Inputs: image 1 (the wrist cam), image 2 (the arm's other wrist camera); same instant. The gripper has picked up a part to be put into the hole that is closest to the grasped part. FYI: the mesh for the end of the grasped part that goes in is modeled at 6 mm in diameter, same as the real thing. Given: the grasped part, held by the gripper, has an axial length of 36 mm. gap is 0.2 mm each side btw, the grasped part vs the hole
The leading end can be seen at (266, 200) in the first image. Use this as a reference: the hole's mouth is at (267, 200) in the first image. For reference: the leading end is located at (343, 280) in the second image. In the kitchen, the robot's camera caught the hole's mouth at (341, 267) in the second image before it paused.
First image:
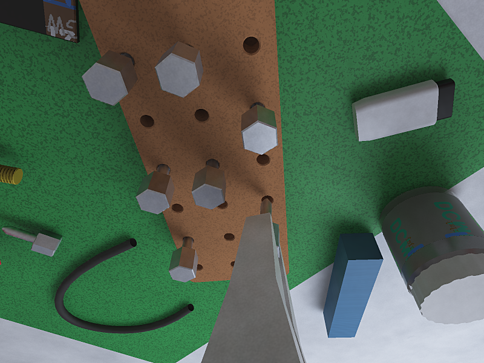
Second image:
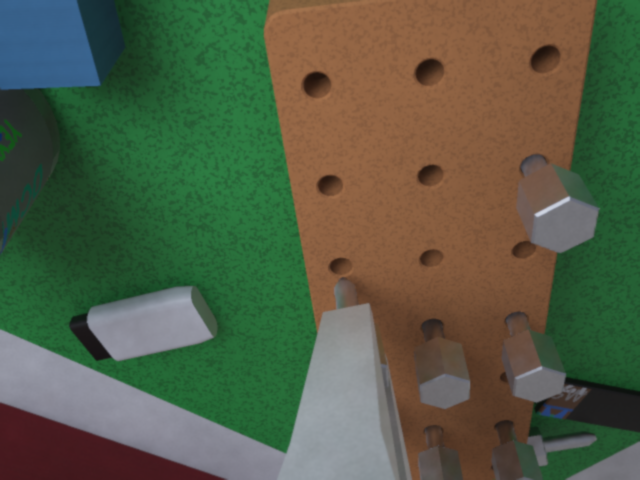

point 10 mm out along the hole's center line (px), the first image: (268, 213)
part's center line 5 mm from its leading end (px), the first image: (266, 206)
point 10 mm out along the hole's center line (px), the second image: (342, 292)
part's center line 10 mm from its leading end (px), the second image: (347, 305)
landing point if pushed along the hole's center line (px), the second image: (343, 274)
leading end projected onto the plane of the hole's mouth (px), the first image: (266, 197)
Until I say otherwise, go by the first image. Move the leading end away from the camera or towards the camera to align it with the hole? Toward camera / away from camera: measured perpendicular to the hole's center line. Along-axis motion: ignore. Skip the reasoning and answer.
away
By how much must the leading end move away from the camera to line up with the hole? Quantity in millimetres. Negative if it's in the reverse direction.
3
